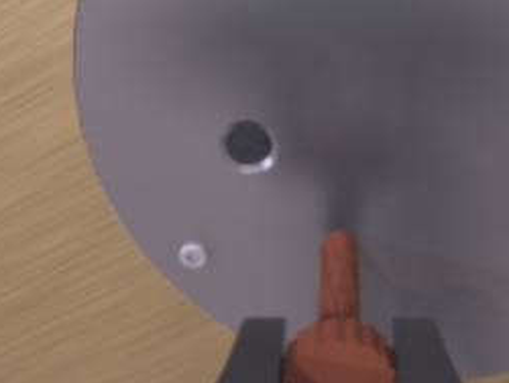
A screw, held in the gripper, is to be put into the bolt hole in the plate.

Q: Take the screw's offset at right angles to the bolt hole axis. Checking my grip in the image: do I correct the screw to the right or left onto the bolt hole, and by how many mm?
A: Left, 15 mm

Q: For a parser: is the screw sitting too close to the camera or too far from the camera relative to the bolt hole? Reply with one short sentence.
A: It is too far from the camera.
